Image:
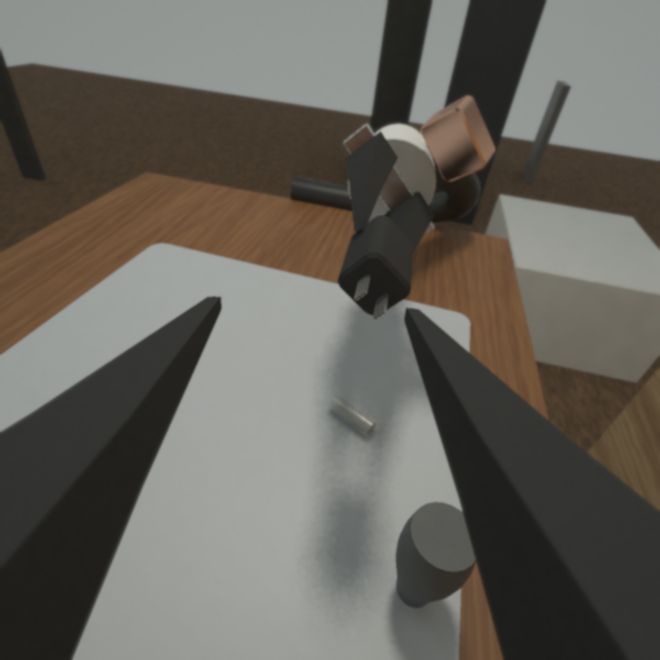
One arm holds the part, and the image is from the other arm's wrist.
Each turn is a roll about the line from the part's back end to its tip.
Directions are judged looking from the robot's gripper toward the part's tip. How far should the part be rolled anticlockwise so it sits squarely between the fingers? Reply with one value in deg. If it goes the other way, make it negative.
6
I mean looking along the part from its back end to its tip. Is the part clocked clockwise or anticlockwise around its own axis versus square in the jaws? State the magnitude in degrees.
clockwise, 6 degrees
